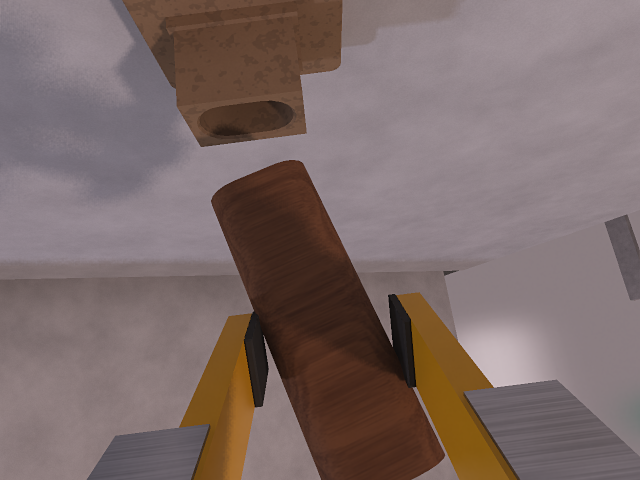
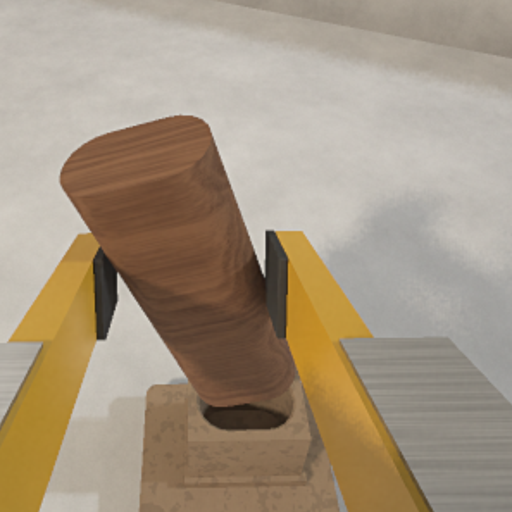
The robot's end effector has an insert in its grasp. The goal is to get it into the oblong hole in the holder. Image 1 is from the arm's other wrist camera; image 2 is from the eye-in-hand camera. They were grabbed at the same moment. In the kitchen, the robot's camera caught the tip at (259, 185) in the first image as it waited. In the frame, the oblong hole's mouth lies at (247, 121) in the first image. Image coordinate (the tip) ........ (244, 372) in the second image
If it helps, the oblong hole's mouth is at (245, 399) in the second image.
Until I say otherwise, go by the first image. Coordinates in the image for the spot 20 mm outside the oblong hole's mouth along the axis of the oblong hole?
(251, 169)
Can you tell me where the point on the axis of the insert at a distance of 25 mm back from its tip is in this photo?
(287, 249)
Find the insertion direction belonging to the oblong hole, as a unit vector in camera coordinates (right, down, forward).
[-0.13, -0.95, 0.29]
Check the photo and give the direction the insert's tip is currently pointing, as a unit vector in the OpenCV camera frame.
[-0.41, -0.86, 0.30]
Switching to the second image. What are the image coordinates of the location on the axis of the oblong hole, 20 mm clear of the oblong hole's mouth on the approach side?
(248, 370)
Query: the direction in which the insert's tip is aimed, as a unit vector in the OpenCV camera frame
[0.29, 0.72, 0.62]
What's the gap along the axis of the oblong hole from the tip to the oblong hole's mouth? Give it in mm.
29.0 mm
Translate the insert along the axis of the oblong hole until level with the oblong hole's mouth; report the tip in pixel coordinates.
(240, 414)
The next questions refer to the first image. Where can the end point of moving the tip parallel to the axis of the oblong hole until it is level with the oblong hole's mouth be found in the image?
(251, 112)
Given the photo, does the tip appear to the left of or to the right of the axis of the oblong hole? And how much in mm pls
1.9 mm right
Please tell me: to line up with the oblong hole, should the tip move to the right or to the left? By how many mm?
1.9 mm left
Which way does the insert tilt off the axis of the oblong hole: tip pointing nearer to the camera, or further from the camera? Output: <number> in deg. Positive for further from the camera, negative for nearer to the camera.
+4
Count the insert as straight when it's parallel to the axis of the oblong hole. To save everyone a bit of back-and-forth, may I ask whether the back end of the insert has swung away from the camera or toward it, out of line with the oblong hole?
Toward
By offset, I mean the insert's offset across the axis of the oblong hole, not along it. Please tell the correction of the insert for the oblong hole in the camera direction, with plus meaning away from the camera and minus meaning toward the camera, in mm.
+5.8 mm
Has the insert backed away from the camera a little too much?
No
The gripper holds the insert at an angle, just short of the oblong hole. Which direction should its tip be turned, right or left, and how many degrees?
Right, 16 degrees
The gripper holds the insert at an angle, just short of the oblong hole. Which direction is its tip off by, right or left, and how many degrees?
Left, 16 degrees
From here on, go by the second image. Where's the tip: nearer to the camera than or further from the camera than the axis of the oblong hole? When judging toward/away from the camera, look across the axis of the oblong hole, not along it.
Nearer
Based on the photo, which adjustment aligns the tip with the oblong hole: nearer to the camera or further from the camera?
Further
